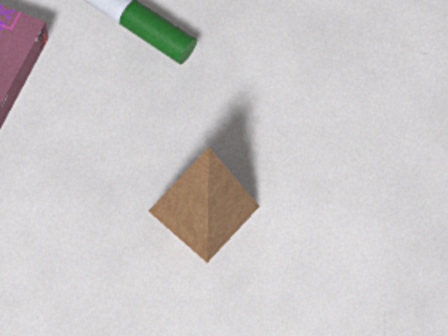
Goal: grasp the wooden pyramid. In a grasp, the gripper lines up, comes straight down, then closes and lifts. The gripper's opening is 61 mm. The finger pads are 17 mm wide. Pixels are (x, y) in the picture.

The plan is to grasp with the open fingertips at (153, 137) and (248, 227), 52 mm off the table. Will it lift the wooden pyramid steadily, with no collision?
Yes
